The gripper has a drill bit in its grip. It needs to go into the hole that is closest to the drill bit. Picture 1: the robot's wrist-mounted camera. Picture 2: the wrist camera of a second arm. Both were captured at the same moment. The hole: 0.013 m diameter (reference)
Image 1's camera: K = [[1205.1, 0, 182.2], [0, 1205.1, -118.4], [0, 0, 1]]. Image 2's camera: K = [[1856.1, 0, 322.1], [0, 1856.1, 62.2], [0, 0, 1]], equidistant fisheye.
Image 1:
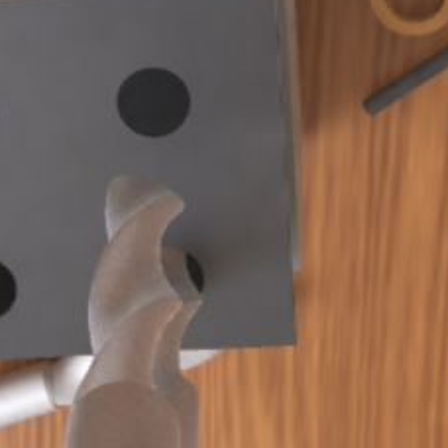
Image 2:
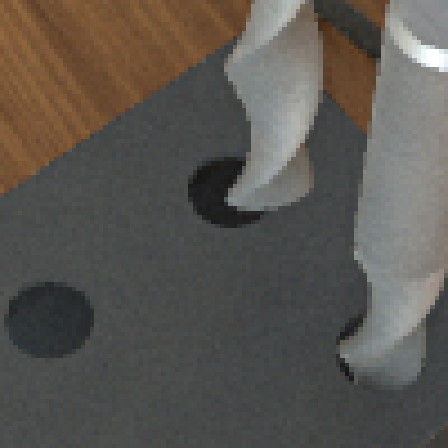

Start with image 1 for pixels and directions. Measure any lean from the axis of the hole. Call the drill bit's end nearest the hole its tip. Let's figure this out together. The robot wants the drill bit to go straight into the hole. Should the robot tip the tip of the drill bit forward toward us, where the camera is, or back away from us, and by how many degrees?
Forward toward us, 3.4 degrees.

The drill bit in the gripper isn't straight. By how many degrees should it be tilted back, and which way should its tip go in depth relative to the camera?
3.4°, tip toward the camera

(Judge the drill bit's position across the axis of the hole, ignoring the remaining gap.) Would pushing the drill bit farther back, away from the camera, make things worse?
Yes

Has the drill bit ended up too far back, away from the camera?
Yes

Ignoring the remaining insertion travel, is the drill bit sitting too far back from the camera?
Yes.
